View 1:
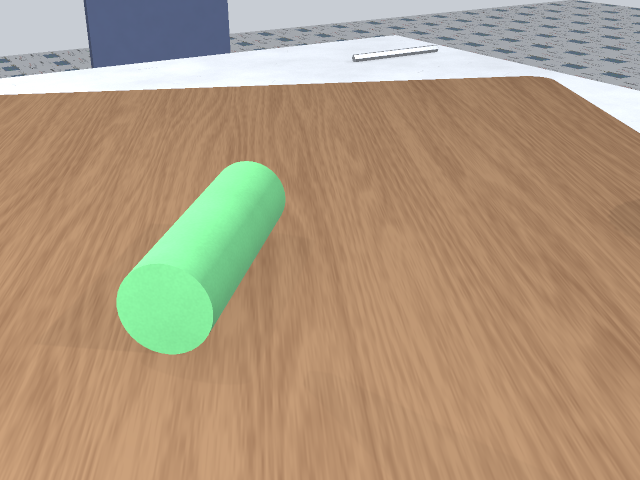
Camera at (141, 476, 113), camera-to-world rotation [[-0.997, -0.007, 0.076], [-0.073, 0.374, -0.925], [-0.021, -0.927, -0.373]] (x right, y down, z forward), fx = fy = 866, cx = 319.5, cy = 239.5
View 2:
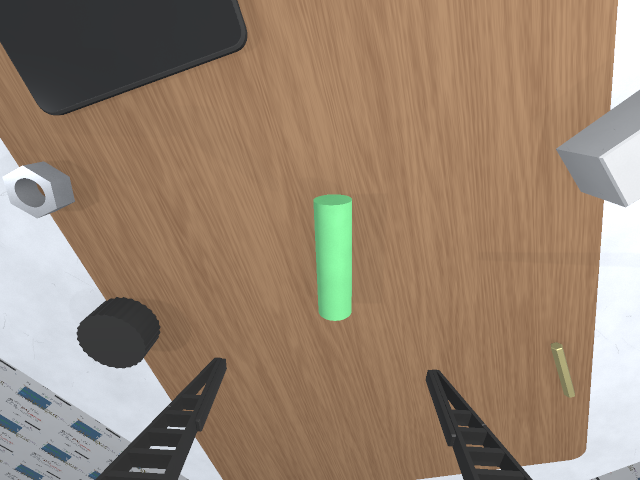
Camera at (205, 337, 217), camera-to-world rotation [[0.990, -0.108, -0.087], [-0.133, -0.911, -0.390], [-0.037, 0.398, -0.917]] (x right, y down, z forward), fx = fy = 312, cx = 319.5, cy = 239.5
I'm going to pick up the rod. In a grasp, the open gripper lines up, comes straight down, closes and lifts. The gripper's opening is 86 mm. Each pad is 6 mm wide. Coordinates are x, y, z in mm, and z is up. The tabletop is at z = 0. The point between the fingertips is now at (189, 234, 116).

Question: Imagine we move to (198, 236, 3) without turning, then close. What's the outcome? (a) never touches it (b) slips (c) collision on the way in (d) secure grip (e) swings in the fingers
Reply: d
